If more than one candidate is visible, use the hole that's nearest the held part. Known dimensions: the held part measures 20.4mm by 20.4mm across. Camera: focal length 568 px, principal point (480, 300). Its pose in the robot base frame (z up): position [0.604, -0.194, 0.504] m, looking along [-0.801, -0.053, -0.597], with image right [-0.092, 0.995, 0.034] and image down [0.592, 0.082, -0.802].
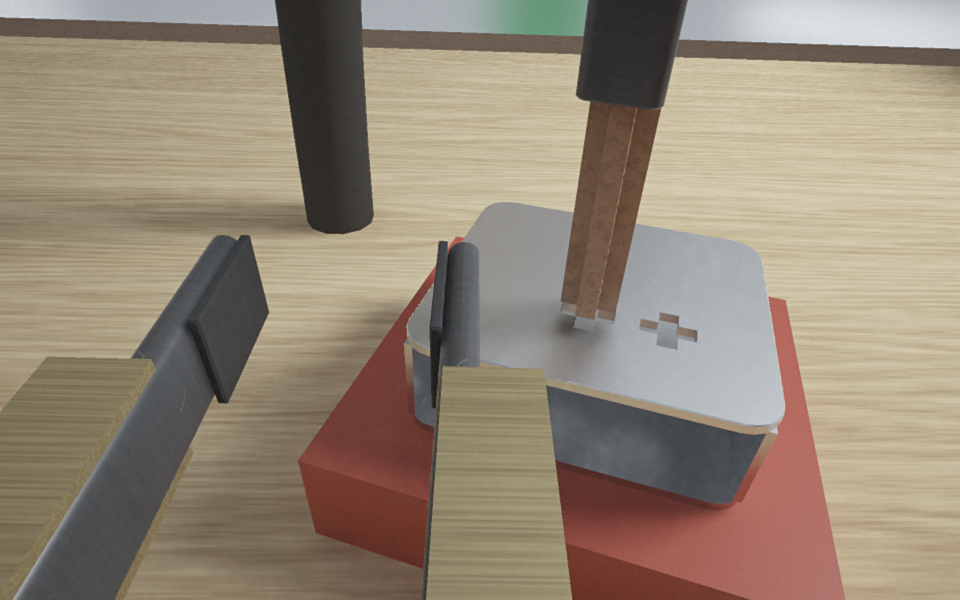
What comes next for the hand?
Shift the held part 1 mm away from the camera. Then slide it straight in.

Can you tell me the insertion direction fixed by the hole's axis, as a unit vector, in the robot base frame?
[0.00, 0.00, -1.00]

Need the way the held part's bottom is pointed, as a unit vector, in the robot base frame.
[0.00, 0.00, -1.00]

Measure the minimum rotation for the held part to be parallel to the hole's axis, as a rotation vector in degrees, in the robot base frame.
[0, 0, 0]

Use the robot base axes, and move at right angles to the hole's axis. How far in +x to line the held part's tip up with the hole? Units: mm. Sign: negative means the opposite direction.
-1

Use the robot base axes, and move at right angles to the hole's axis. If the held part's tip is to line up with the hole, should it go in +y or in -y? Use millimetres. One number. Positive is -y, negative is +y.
0

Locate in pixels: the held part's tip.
(589, 301)

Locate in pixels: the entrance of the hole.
(587, 313)

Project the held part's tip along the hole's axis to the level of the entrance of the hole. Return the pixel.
(586, 314)

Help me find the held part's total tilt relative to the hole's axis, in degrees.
0
